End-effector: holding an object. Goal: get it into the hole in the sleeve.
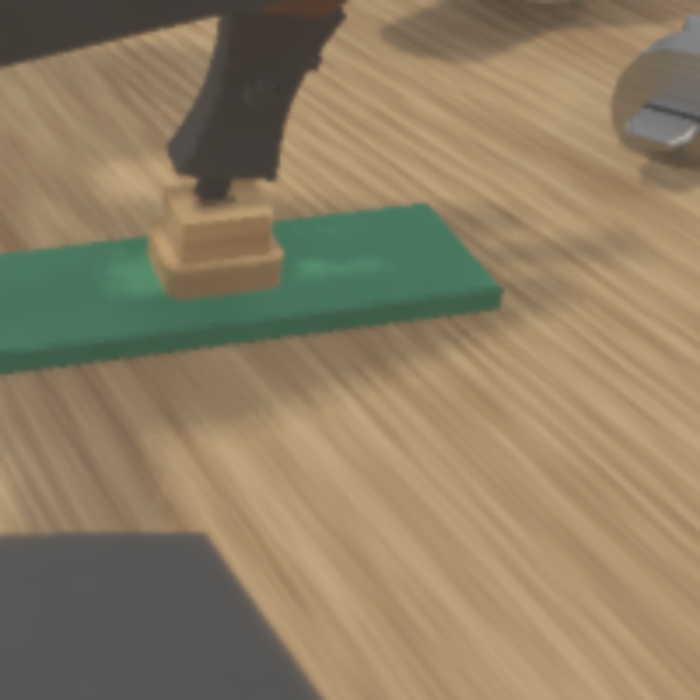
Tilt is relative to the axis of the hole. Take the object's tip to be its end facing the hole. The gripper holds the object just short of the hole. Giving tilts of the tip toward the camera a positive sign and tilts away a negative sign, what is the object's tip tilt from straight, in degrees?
-7°

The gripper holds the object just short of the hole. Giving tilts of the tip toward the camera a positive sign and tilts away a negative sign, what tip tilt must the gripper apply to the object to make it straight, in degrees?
+7°

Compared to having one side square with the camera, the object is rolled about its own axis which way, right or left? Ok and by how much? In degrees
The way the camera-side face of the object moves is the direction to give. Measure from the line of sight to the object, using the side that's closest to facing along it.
Can't tell exactly from this view: probably between 2° right and 47° right. I'd look again from closer, or from another side.
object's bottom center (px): (209, 193)
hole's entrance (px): (217, 200)
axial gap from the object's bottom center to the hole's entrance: 0.07 cm

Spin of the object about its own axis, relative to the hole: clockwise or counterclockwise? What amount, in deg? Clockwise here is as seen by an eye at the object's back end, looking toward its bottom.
Can't tell exactly from this view: somewhere between 7° clockwise and 38° counterclockwise. I'd look again from closer, or from another side.
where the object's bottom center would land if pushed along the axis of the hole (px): (209, 197)

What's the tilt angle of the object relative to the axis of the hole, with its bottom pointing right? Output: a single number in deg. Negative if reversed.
-14

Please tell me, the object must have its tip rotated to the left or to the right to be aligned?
To the right.
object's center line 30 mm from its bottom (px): (275, 21)
